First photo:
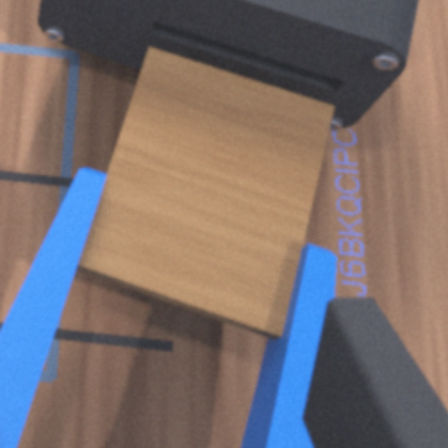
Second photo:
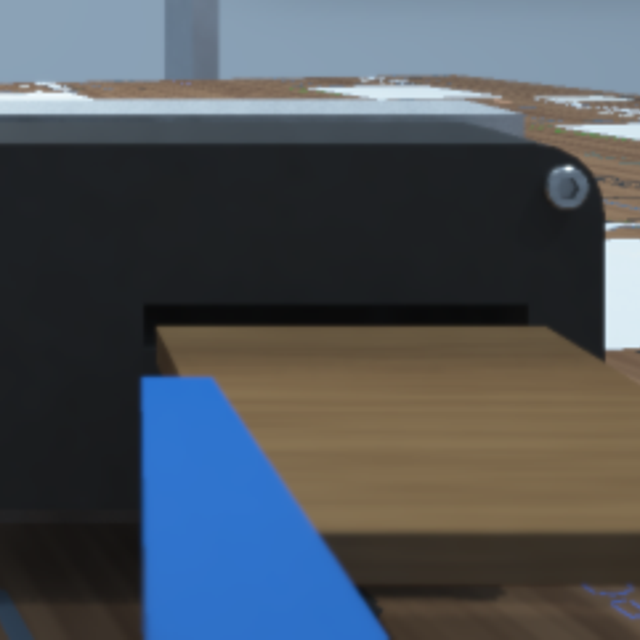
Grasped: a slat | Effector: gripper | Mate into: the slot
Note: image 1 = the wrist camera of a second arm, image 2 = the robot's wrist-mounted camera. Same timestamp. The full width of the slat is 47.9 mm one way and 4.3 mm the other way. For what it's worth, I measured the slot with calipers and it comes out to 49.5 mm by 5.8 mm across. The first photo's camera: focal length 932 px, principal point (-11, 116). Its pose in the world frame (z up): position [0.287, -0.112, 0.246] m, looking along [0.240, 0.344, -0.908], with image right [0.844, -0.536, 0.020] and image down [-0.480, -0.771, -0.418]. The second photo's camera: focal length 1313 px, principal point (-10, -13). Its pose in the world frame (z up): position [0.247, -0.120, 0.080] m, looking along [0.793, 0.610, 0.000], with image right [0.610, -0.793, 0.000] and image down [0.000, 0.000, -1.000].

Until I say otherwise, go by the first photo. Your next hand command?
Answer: It's lined up and straight, so push it straight in.
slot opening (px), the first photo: (245, 56)
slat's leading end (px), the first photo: (238, 79)
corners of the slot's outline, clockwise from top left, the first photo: (154, 21), (344, 81), (336, 91), (150, 32)
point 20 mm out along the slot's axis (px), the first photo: (226, 123)
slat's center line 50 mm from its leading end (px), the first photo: (188, 258)
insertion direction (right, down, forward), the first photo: [0.34, -0.85, 0.40]
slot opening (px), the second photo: (336, 327)
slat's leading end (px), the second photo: (350, 344)
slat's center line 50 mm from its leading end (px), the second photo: (512, 503)
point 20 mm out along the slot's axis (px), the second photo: (382, 373)
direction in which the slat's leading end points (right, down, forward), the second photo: [0.00, 0.00, 1.00]
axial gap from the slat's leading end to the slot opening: 6.9 mm
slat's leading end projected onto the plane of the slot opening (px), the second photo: (336, 329)
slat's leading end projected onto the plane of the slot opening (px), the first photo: (244, 57)
